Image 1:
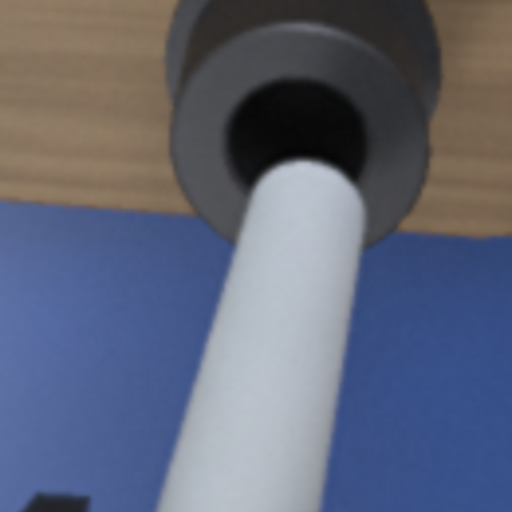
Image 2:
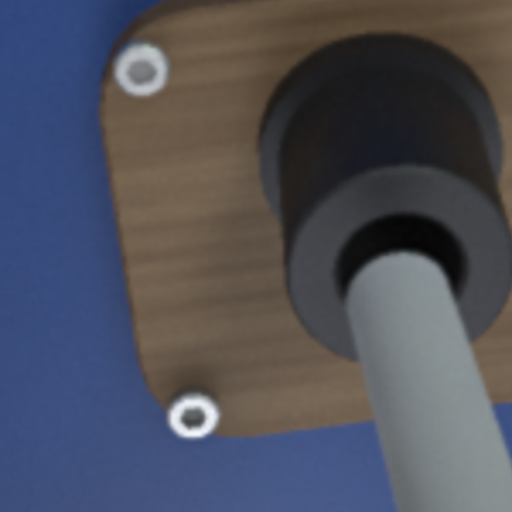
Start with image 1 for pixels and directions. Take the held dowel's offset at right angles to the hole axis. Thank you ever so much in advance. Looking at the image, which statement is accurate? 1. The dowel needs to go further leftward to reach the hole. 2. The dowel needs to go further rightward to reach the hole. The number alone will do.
1
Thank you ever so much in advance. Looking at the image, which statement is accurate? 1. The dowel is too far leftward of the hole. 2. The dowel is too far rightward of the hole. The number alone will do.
2
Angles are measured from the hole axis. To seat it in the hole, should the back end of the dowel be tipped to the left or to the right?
right
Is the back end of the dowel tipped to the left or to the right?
left
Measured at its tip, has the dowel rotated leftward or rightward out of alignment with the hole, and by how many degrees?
Rightward, 5°
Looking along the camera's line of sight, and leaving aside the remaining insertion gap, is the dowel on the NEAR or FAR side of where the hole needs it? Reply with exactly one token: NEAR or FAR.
FAR
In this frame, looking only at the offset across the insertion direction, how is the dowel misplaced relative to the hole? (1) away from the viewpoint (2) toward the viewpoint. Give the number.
1
